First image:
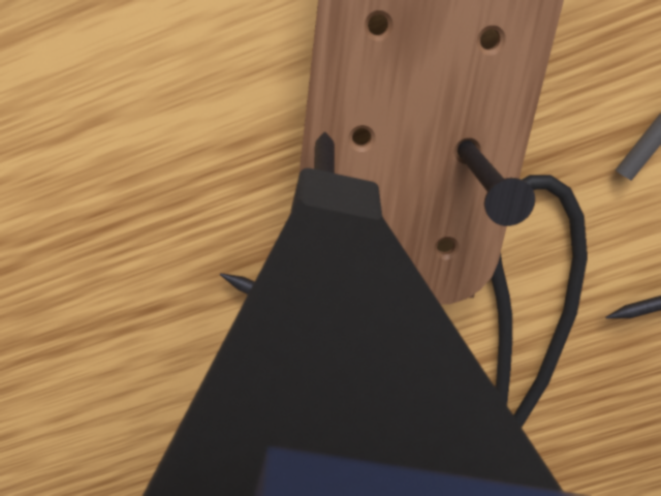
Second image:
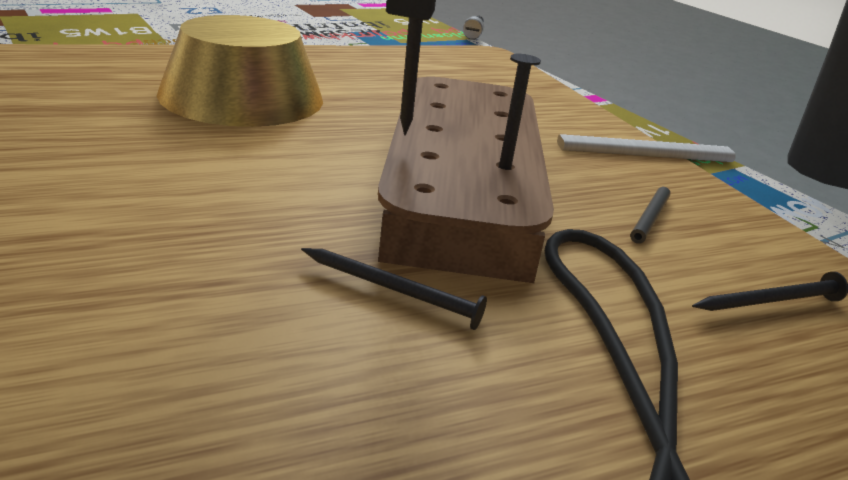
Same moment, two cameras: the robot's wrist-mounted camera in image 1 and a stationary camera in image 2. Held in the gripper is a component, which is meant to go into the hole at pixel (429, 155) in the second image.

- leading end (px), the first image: [324, 132]
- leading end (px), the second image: [404, 135]
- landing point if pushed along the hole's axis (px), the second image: [403, 149]
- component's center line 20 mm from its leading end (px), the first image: [324, 167]
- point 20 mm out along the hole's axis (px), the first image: [367, 159]
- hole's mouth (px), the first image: [362, 138]
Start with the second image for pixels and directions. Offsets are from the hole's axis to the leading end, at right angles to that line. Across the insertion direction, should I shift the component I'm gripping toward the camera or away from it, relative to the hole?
I should shift it toward the camera.
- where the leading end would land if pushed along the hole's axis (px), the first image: [324, 127]
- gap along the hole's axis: 6.2 mm
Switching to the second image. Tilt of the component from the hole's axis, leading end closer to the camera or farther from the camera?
farther
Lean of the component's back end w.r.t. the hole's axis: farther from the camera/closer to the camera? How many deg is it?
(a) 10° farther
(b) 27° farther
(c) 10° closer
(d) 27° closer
c
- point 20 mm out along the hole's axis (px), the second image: [436, 106]
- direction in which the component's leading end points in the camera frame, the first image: [0.00, -0.55, 0.83]
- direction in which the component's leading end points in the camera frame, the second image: [-0.10, 0.76, 0.64]
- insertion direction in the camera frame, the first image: [-0.03, -0.40, 0.92]
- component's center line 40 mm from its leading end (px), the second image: [414, 36]
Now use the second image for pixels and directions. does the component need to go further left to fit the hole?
no
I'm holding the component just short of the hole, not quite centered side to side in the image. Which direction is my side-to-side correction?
Rightward.
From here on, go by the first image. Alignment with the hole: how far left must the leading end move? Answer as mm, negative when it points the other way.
-10.2
